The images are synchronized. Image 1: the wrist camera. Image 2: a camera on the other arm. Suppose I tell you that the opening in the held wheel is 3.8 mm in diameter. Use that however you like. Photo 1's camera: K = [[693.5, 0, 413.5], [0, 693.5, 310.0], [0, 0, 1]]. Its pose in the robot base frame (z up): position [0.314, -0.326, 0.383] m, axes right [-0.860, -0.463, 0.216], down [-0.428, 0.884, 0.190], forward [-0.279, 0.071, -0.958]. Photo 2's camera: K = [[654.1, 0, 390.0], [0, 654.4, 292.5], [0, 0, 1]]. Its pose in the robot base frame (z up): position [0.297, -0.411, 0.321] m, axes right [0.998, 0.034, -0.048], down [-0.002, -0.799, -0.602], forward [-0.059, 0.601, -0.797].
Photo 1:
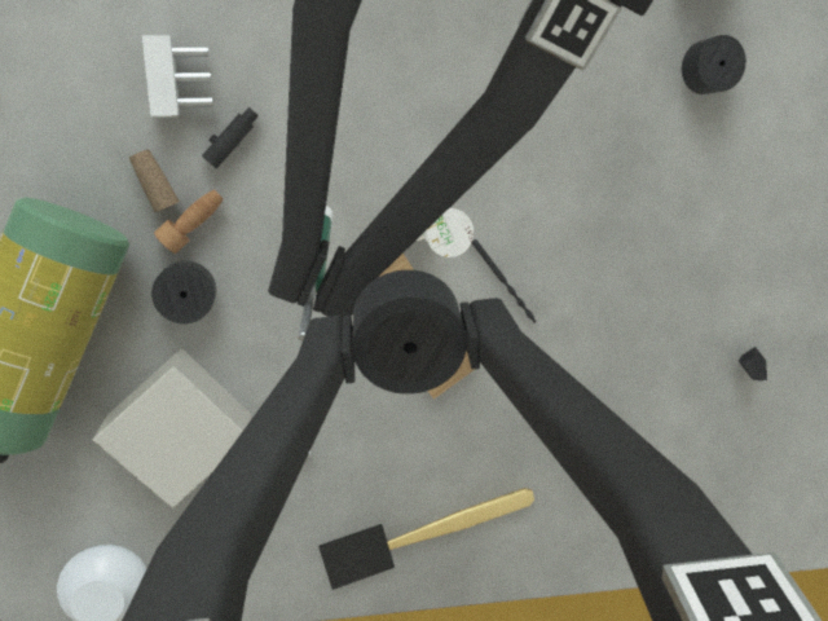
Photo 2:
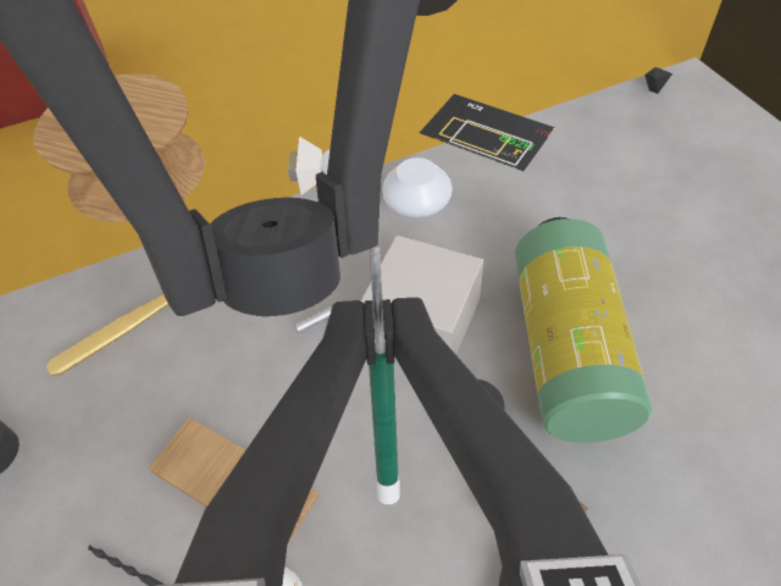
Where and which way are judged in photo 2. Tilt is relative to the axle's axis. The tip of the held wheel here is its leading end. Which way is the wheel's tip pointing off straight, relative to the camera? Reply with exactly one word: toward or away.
toward
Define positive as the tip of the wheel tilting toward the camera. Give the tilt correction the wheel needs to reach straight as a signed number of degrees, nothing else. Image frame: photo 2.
-2
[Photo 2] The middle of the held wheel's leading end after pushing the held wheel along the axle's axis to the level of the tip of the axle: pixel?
[282, 291]
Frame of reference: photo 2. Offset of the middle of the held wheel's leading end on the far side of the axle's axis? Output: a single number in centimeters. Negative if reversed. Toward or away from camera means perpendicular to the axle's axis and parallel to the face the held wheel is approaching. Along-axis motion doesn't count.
-1.8
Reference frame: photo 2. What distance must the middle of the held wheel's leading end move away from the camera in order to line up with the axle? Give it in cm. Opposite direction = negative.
1.8
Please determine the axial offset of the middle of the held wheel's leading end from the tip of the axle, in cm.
0.2 cm
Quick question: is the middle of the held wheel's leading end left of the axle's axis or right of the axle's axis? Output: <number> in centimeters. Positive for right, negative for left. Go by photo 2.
-2.6
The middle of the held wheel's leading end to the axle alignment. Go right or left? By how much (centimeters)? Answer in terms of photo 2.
right, 2.6 cm
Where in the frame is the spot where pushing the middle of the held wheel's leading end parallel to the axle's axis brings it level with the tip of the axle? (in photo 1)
[405, 312]
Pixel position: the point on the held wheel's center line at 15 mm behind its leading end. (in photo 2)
[271, 231]
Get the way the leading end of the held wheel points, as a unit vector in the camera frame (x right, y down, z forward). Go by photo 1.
[-0.07, -0.49, 0.87]
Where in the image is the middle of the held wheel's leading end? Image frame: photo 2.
[281, 283]
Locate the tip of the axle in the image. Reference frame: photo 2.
[374, 247]
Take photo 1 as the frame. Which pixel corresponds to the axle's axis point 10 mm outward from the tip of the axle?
[300, 355]
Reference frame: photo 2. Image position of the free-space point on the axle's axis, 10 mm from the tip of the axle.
[372, 215]
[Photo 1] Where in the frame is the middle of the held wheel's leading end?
[406, 316]
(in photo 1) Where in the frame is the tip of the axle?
[303, 337]
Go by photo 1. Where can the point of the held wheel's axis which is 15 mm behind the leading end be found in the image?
[409, 343]
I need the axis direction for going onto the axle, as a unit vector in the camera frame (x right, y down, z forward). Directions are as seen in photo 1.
[-0.06, -0.45, 0.89]
